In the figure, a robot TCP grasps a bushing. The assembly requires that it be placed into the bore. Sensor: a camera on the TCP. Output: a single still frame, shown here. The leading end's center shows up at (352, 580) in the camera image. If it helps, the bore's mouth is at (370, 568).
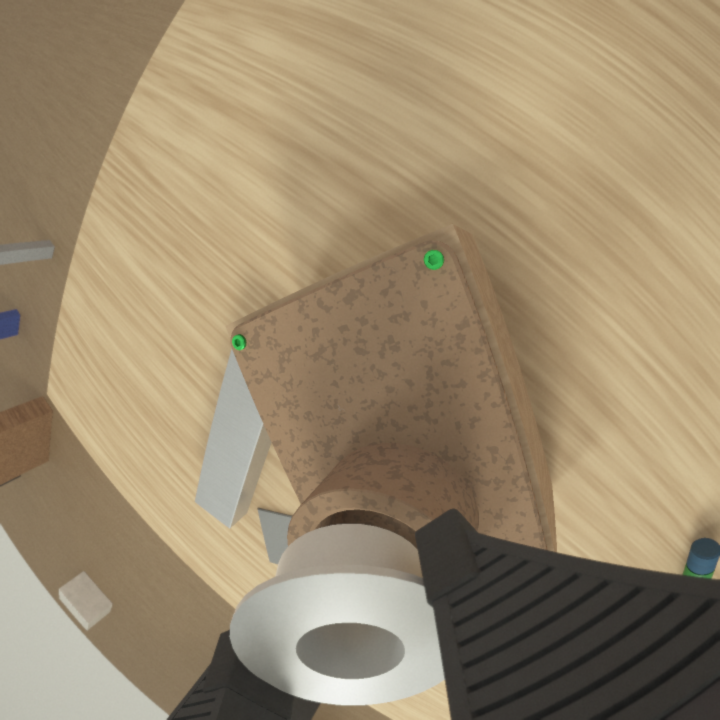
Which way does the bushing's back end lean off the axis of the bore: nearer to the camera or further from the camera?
nearer
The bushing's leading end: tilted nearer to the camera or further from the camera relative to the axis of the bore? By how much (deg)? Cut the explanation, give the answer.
8° further
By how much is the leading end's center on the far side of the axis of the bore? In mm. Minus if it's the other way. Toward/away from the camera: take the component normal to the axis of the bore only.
-12.8
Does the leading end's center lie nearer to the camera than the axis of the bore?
yes
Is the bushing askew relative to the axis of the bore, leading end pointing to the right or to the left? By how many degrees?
19° left
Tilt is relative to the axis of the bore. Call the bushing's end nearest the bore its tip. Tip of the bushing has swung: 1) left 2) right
1
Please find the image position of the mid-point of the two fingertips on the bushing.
(348, 609)
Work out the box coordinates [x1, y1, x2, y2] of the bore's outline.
[308, 513, 438, 613]
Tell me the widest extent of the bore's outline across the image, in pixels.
137
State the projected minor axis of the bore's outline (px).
91
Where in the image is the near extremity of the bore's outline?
(395, 523)
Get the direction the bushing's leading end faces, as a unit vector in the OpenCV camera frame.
[0.00, -0.24, 0.97]
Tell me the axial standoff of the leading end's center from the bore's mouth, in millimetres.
17.8
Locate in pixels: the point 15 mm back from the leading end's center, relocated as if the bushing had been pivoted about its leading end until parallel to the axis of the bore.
(323, 628)
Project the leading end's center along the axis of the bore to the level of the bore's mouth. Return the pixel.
(378, 534)
